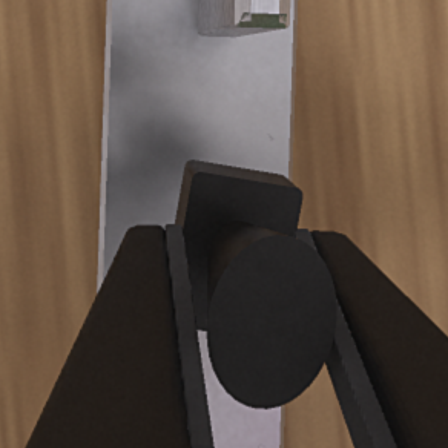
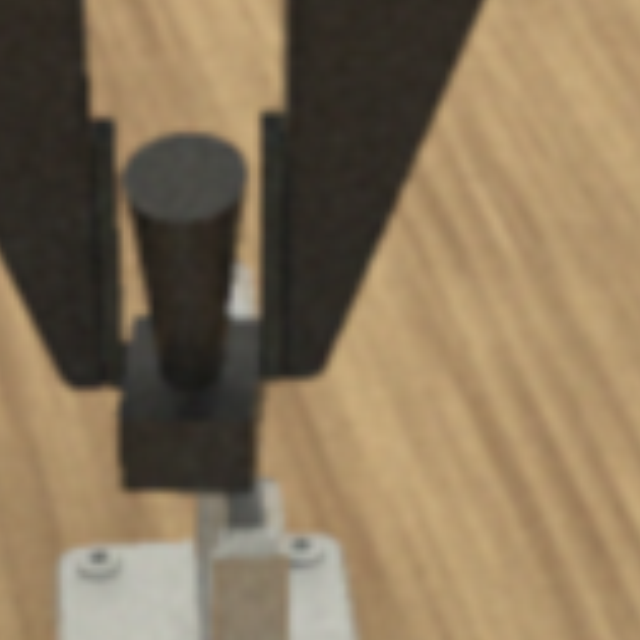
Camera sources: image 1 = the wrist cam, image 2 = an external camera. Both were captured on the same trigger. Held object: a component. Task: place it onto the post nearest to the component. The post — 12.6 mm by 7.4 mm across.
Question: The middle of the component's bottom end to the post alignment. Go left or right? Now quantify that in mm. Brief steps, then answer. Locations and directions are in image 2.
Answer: Leading end at (194, 441), post at (246, 504)
Gap along the axis ≈ 1.1 mm
Pushed straight on, it lands at (194, 450)
Its miss has a component of 49.8 px left
Scale that way ≈ 10.11 px/mm
Offset = 49.8 / 10.11 = 4.9 mm
Final answer: 4.9 mm right
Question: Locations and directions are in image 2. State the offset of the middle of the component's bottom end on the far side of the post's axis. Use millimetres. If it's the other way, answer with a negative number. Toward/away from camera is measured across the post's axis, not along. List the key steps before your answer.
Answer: Image 2: leading end at (194, 441), post at (246, 504)
Image 1: leading end at (224, 237), post at (255, 317)
Let g be the gap along the axis, d the offset away from image 2's camera, and s the offset to the right in image 2
s ≈ -4.9 mm
In image 2 it looks 6.5 mm out along the axis: 0.83 g + 0.55 d = 6.5
In image 1 it looks -10.2 mm out along the axis: 0.32 g - 0.77 d + 0.55 s = -10.2
Solving: g = 1.1 mm, d = 10.2 mm
Final answer: 10.2
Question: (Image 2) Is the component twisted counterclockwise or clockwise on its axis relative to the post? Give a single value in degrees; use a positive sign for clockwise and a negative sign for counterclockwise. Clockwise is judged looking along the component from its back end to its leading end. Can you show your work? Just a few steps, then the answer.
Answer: Across its leading end, its midline runs from (127, 439) to (260, 442)
Matched to the post, that would run from (127, 444) to (260, 437)
So it's rolled about 8° clockwise
Final answer: 8
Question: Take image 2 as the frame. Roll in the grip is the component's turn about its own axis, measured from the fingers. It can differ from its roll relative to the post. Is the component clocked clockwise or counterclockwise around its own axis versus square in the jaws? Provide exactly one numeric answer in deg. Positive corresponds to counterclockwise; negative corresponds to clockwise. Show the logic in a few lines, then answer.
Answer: Across its leading end, its midline runs from (127, 439) to (260, 442)
Square in the fingers, that would run from (127, 444) to (260, 437)
So it's rolled about 7° clockwise
Final answer: -7
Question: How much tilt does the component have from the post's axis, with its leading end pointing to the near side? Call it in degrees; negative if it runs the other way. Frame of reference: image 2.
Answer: -3
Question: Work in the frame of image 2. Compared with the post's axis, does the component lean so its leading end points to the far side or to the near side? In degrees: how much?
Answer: 3° to the far side
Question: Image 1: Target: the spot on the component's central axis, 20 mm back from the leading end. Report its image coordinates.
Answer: (251, 285)
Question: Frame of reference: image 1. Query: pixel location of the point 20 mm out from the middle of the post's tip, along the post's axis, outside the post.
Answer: (288, 371)
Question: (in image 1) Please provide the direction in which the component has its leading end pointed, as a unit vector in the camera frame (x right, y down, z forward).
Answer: [-0.04, -0.05, 1.00]
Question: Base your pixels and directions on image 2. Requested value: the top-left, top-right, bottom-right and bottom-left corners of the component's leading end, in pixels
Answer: (136, 386), (266, 390), (254, 497), (118, 494)
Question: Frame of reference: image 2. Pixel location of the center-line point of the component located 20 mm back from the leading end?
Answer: (188, 273)
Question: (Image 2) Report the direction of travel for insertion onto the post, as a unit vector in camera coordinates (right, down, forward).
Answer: [-0.03, 0.84, 0.54]
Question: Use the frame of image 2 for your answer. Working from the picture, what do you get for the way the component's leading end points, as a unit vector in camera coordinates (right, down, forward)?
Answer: [-0.04, 0.81, 0.58]
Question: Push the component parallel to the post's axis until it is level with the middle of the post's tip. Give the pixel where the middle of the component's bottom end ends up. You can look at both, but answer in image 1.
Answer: (223, 236)
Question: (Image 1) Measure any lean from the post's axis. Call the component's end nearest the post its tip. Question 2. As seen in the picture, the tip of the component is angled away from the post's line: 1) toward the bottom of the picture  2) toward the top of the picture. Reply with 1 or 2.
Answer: 2
